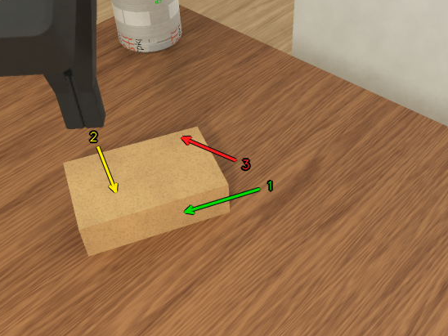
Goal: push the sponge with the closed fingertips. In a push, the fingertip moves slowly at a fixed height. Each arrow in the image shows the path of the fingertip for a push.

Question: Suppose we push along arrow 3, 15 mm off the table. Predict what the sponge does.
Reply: It slides, and turns counterclockwise by about 20° (seen from above).
